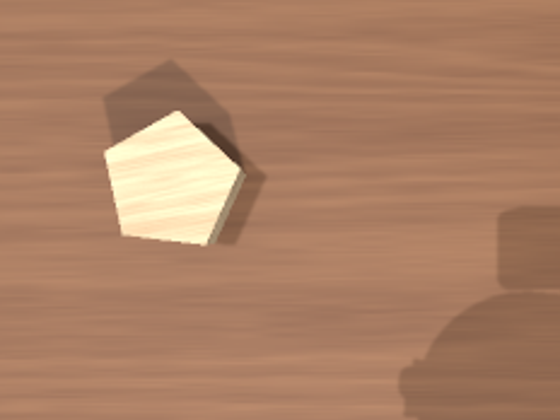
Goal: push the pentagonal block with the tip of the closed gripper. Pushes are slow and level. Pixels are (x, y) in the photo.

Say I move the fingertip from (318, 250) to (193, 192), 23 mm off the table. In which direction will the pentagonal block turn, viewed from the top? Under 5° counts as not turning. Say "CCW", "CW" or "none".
none

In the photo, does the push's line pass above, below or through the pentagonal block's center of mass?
Through it

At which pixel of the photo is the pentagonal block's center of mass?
(176, 185)

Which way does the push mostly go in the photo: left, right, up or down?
left
